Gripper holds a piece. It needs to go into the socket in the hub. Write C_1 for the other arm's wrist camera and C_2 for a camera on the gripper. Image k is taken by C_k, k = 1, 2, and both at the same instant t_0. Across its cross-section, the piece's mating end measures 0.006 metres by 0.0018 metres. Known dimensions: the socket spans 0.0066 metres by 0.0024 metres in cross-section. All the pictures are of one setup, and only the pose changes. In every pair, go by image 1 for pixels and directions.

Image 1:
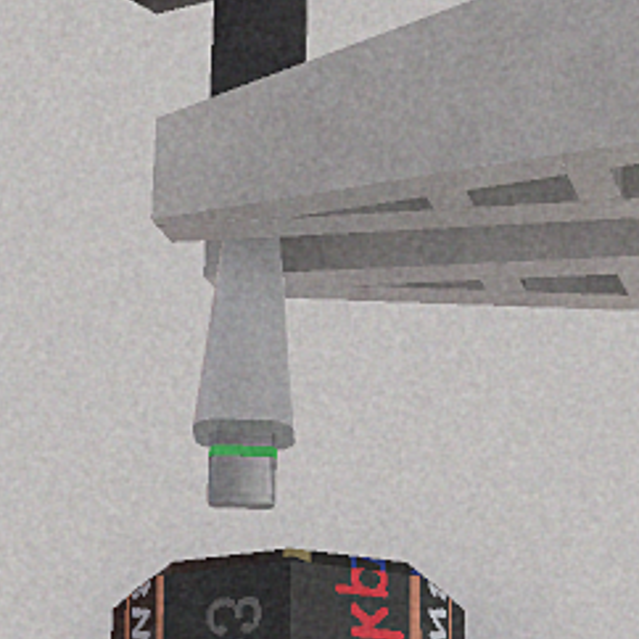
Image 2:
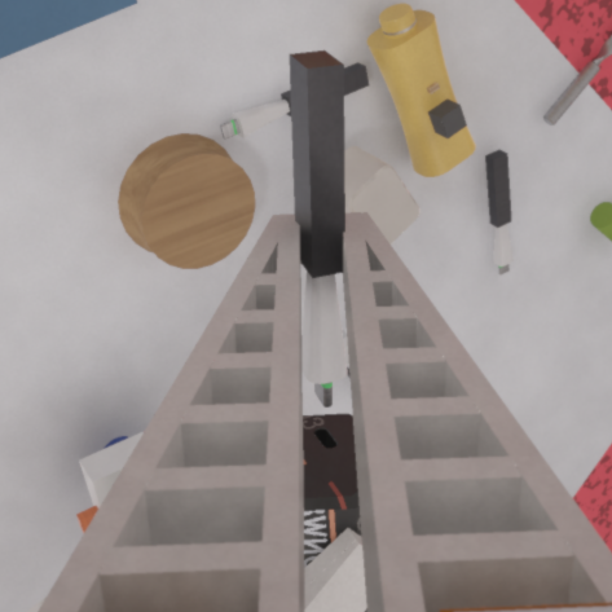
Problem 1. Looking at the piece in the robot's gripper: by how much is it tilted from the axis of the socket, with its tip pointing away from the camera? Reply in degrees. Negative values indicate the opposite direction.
-1
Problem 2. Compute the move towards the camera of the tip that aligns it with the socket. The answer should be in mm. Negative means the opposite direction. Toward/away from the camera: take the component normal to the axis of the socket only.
+0.1
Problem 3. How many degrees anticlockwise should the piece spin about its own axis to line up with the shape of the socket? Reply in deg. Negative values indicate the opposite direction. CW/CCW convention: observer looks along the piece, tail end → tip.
+3
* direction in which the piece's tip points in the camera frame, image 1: [-0.03, 0.97, -0.23]
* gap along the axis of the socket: 8.6 mm

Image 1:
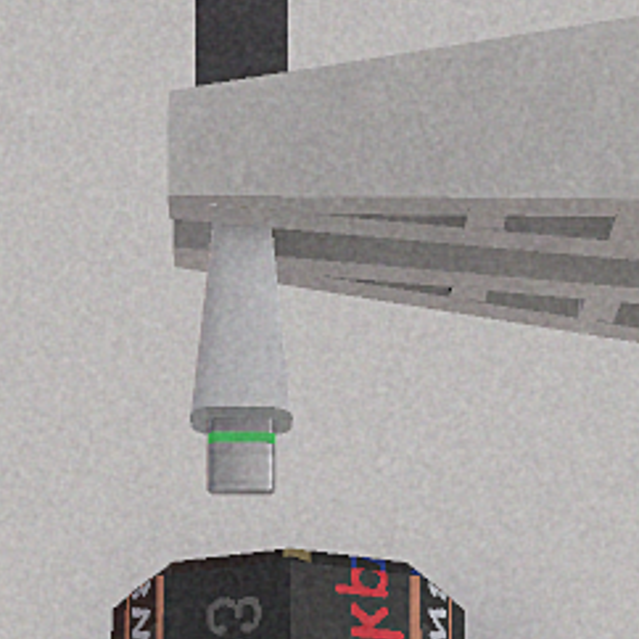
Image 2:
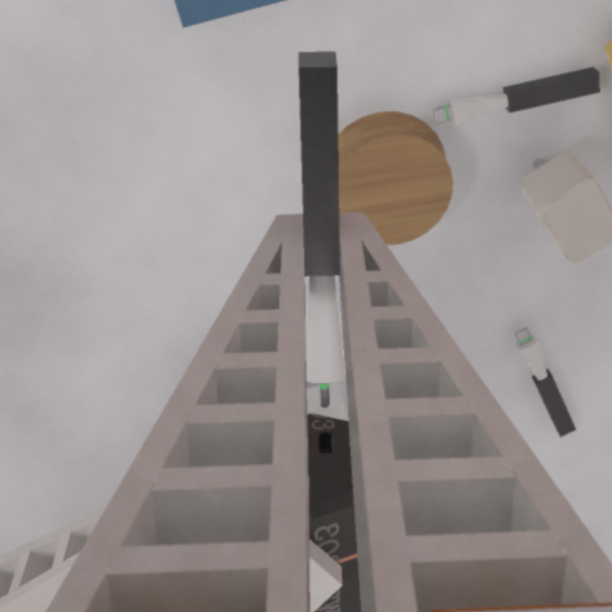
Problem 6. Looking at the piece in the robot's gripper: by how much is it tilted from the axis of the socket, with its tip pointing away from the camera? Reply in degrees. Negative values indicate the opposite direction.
0
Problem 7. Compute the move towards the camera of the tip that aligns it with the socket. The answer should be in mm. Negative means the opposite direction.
0.0
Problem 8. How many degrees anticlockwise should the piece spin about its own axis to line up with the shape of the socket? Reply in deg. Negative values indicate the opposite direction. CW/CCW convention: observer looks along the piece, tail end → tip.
0
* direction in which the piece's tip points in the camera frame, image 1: [0.01, 0.98, -0.20]
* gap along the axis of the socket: 9.8 mm
